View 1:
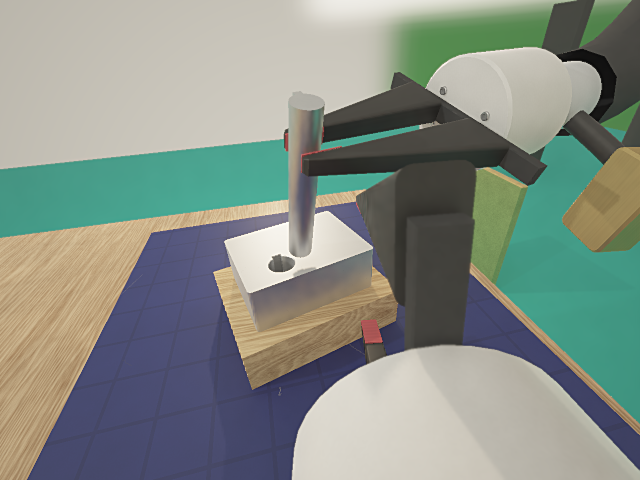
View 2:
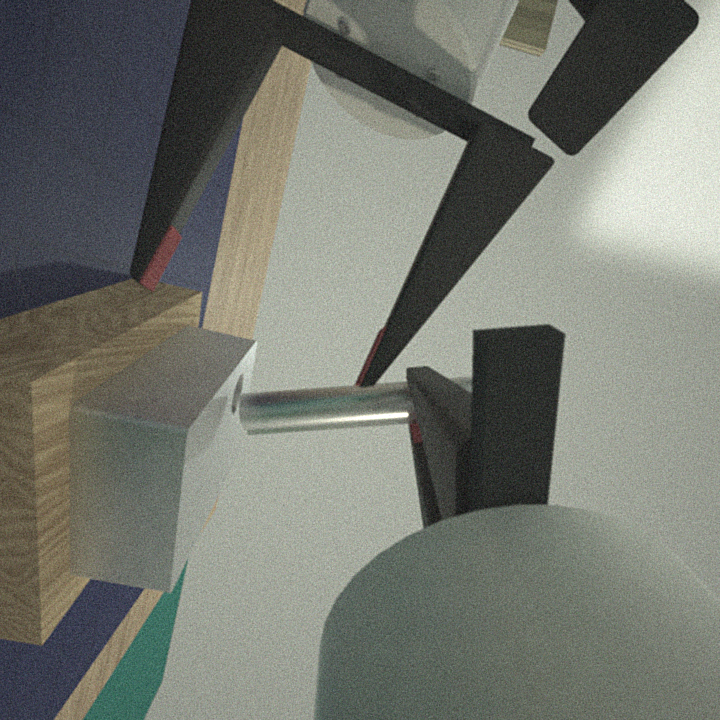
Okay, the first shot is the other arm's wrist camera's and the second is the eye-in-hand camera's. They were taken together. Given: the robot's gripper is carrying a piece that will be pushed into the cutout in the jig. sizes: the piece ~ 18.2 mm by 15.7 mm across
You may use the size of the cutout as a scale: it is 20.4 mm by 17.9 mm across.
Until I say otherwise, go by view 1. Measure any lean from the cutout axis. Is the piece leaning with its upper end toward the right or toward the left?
Its upper end is leaning toward the right.

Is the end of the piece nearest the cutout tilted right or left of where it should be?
left

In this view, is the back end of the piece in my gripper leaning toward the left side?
No

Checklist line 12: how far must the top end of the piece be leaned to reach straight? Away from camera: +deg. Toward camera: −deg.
17°

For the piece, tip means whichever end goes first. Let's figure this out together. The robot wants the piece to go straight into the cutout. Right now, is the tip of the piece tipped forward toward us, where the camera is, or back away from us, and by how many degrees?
Back away from us, 17 degrees.

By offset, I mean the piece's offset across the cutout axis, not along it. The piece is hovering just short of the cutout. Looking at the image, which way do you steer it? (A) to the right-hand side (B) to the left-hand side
B

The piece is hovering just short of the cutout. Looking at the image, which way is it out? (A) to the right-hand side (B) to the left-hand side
A

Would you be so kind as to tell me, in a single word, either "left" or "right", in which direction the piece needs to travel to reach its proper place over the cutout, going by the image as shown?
left

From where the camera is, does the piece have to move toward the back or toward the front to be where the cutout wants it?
front
